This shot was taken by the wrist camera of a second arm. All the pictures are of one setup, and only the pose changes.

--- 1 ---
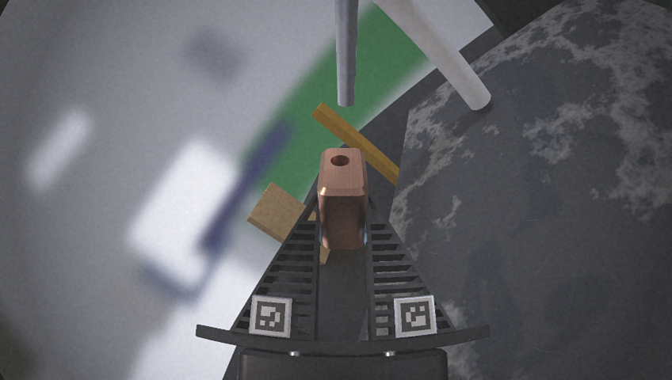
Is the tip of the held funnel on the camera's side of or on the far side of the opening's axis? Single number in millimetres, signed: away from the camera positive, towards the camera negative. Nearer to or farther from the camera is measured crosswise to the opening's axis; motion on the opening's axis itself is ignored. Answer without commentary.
-2.8
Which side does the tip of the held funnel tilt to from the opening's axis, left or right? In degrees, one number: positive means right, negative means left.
0.0
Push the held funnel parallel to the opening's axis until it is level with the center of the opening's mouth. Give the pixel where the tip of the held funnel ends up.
(345, 164)

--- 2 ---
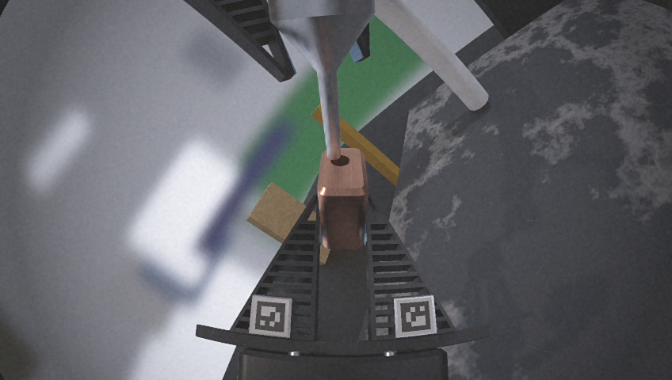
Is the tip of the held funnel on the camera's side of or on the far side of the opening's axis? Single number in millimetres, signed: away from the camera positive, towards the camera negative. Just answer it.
3.3
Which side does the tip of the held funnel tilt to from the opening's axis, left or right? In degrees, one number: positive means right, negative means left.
2.8
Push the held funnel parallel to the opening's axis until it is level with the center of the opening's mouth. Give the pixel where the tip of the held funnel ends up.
(334, 156)

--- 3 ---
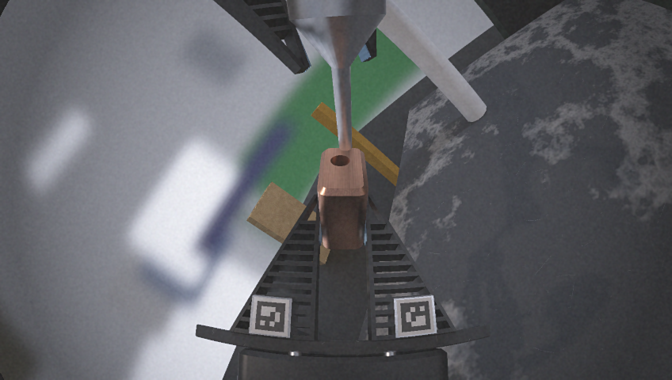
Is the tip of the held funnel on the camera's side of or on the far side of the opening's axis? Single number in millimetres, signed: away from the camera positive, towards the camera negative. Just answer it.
10.7
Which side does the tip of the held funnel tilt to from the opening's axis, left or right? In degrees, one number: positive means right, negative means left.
3.2
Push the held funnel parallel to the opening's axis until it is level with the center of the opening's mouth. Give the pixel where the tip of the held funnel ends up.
(345, 147)

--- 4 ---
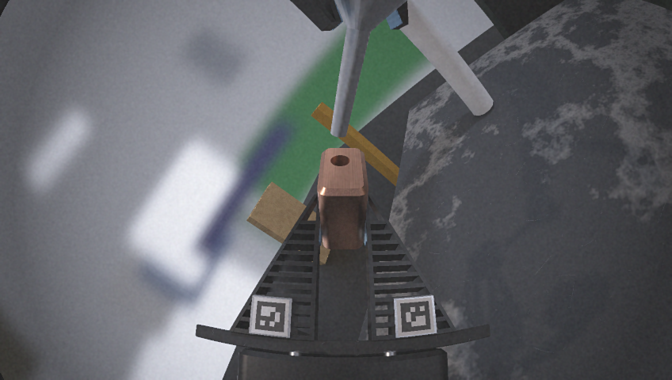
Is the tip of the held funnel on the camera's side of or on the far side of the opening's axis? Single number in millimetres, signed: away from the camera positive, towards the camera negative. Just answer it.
-6.2
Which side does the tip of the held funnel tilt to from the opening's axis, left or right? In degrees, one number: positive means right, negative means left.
-9.8
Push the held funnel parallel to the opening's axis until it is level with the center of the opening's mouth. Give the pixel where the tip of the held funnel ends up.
(338, 168)

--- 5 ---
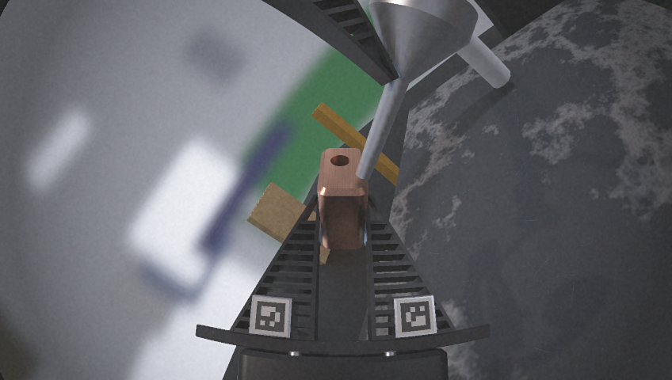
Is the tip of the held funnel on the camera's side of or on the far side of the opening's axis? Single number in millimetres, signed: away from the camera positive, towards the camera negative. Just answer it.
-13.0
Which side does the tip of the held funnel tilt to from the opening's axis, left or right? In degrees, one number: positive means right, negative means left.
-16.1
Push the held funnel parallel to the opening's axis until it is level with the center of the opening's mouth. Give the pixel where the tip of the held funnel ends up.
(362, 179)
